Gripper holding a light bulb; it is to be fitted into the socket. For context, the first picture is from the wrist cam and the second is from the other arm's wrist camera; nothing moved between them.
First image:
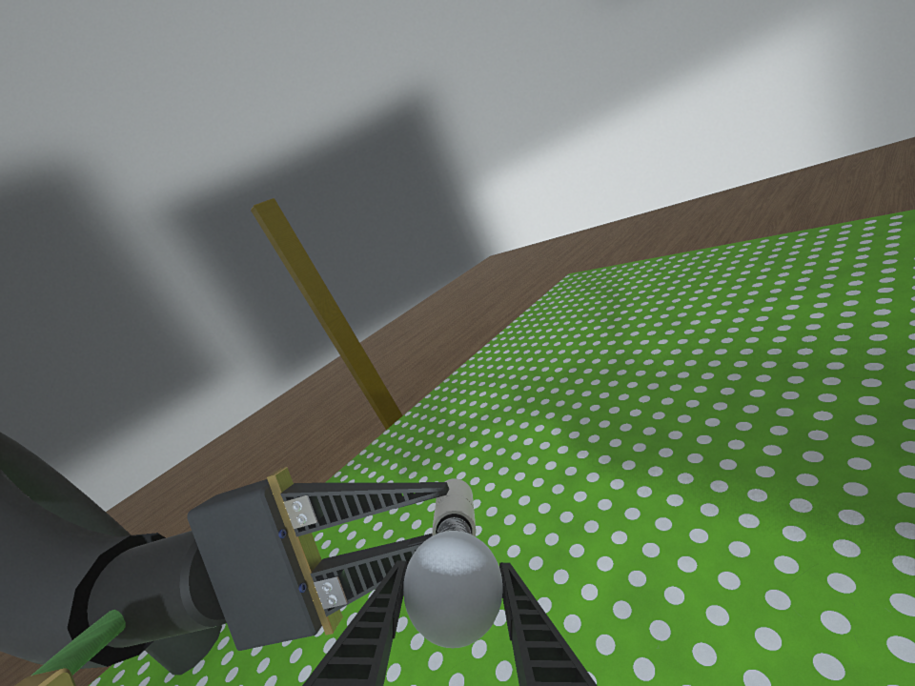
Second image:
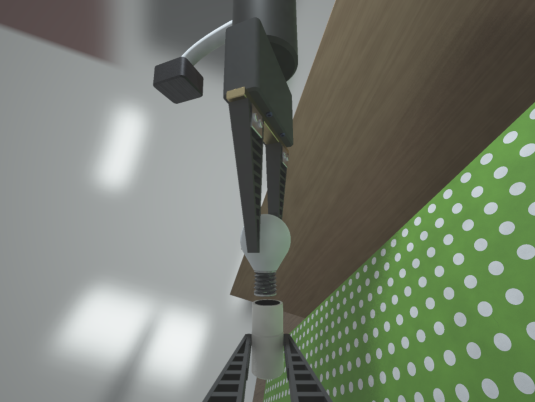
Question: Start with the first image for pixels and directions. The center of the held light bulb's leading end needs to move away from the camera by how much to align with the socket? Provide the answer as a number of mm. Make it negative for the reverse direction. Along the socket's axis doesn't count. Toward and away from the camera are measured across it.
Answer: 1.7
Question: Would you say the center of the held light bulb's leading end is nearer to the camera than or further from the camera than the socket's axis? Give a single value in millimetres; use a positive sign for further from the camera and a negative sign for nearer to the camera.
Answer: -1.7
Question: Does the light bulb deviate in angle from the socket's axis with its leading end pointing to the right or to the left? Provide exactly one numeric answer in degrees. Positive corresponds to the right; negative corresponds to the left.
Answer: 0
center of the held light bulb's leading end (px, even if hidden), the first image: (454, 533)
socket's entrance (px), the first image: (454, 531)
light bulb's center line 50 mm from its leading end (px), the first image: (452, 605)
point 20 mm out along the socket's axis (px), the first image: (453, 554)
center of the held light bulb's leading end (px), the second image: (265, 294)
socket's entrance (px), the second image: (267, 302)
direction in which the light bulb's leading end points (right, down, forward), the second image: [0.00, 0.98, -0.20]
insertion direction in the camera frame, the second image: [0.00, 0.98, -0.20]
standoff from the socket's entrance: 5.2 mm
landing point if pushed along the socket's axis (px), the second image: (265, 302)
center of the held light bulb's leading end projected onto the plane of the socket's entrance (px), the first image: (454, 528)
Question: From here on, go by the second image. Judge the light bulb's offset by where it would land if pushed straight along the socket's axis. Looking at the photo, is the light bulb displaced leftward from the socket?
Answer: Yes
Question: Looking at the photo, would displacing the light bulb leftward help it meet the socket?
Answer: No
